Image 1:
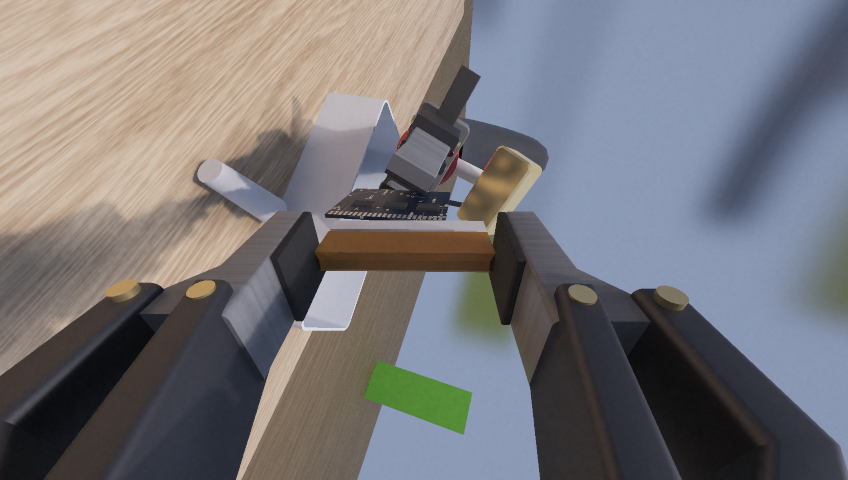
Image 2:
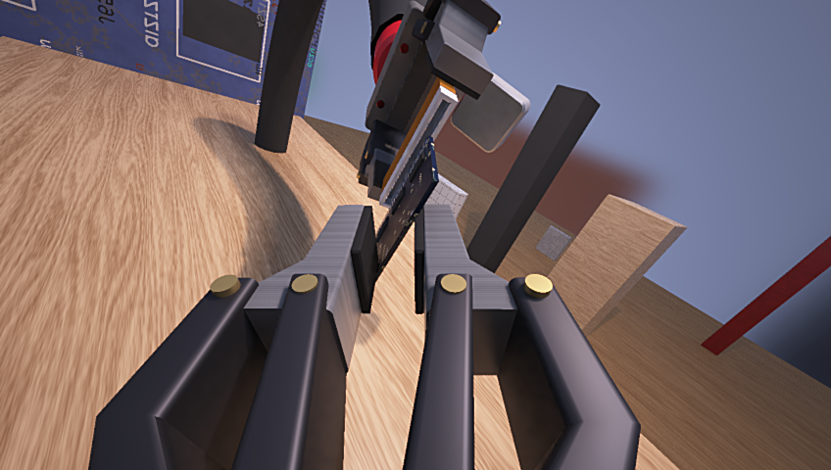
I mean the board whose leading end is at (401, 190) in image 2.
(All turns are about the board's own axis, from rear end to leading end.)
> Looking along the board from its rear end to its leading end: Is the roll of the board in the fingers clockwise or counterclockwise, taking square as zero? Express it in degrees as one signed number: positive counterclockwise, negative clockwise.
-28.7

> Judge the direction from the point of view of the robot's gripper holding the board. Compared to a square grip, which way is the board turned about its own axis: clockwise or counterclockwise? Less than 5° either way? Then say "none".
clockwise

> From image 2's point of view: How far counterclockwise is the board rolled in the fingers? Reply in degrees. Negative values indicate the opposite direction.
-28.7

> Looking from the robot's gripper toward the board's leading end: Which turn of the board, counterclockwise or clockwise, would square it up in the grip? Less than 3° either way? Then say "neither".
counterclockwise
